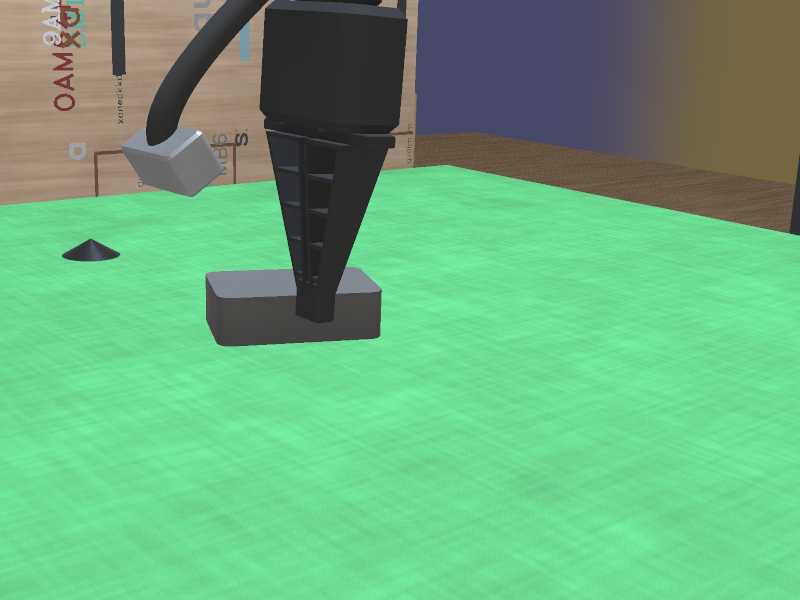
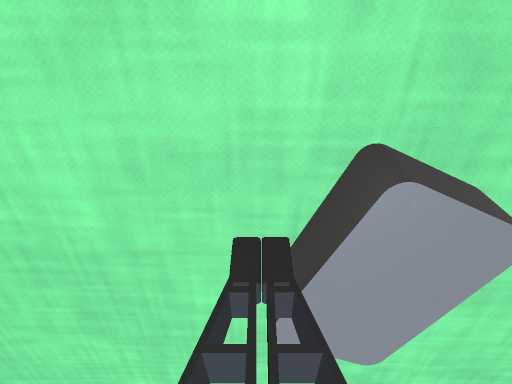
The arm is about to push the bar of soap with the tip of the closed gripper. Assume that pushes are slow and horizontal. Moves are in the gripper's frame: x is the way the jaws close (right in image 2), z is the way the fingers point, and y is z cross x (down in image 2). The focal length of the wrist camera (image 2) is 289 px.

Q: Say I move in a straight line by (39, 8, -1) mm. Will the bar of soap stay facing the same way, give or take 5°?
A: No.
